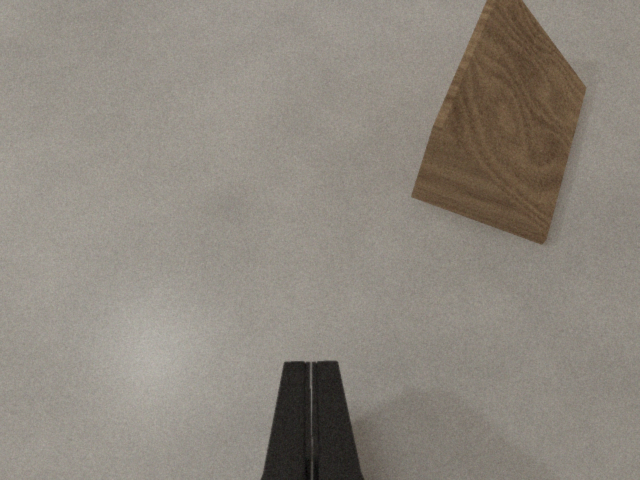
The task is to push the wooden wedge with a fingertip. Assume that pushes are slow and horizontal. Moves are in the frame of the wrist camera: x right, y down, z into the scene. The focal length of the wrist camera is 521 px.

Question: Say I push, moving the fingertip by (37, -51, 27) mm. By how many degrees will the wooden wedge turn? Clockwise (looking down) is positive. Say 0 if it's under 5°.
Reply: 0
